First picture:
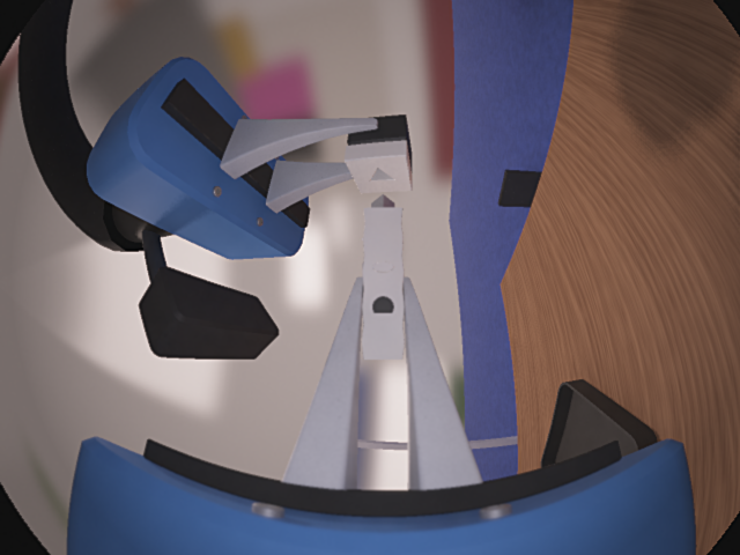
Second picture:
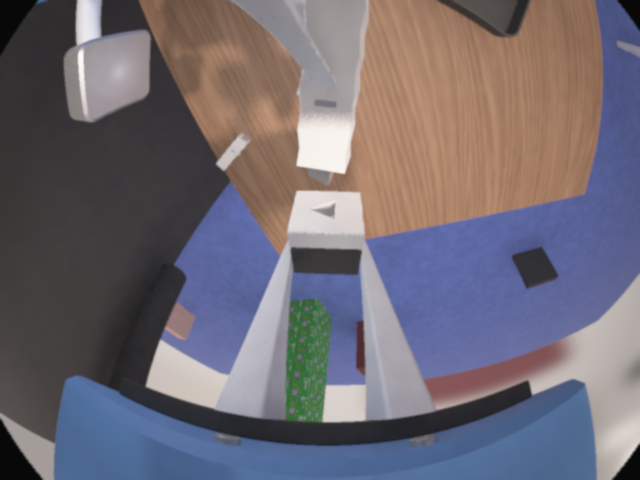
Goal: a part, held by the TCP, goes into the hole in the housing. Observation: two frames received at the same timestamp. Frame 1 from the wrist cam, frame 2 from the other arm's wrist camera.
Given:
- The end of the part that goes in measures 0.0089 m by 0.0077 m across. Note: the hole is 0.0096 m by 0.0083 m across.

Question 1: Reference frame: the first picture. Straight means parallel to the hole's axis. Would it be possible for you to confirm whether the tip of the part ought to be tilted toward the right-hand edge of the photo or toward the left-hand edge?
It ought to be tilted toward the right-hand edge.
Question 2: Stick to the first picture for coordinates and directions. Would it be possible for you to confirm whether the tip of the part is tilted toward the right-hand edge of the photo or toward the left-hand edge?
It is tilted toward the left-hand edge.
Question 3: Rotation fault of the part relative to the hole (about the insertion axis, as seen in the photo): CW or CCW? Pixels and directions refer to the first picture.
CW
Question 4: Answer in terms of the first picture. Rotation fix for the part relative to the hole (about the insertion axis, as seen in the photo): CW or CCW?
CCW
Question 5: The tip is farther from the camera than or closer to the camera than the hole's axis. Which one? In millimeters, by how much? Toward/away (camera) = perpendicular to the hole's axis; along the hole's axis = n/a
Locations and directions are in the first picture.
closer, 2 mm
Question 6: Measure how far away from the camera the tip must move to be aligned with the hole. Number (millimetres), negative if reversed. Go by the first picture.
2
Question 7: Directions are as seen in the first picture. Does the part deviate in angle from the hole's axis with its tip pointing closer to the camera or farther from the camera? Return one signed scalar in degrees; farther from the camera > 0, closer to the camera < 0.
-4
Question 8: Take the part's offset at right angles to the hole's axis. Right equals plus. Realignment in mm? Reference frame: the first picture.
-1 mm
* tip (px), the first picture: (383, 199)
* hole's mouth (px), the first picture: (380, 176)
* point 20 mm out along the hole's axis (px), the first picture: (378, 222)
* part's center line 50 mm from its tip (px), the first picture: (383, 340)
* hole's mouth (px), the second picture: (327, 209)
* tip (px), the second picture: (323, 177)
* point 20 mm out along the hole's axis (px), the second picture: (327, 156)
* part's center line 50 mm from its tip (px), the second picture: (339, 13)
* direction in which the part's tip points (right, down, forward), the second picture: [-0.08, 0.72, 0.69]
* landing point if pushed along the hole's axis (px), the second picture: (323, 206)
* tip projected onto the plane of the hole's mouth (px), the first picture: (384, 174)
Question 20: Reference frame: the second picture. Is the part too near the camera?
No
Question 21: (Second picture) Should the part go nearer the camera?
Yes
